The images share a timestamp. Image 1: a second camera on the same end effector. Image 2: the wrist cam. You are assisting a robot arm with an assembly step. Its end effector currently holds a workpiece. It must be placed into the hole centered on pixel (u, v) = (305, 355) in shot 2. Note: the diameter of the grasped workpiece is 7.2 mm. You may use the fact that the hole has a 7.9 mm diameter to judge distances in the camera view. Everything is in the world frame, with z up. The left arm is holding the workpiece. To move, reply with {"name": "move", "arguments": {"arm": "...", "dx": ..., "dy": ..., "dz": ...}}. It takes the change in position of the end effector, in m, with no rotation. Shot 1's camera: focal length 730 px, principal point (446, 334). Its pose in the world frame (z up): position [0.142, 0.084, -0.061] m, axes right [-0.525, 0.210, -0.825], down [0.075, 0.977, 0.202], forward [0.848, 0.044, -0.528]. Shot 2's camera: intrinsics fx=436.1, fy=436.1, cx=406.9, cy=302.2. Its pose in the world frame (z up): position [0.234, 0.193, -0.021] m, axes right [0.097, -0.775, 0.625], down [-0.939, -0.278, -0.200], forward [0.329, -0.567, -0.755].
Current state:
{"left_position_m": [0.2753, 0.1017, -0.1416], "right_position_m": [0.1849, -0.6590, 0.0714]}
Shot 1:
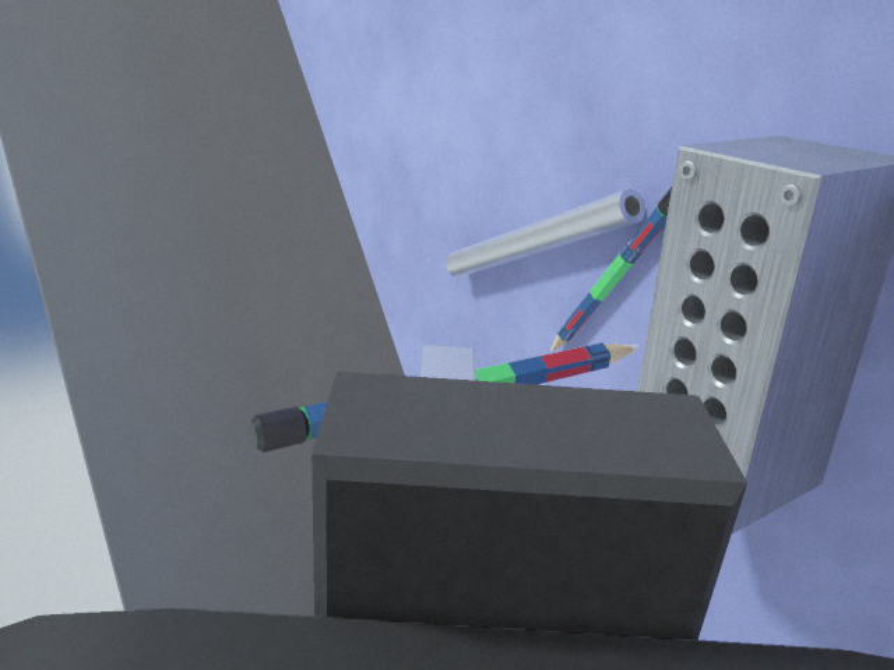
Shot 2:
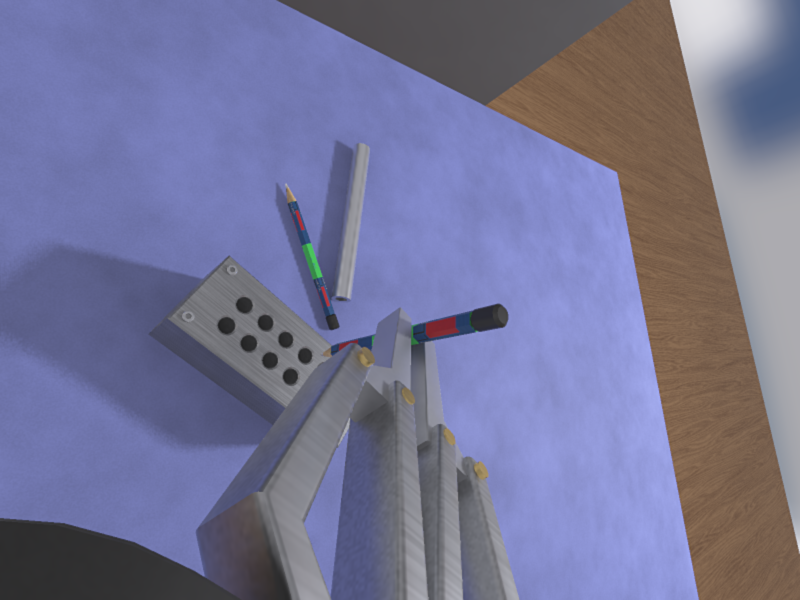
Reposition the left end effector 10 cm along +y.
{"name": "move", "arguments": {"arm": "left", "dx": 0.0000, "dy": 0.1000, "dz": 0.0000}}
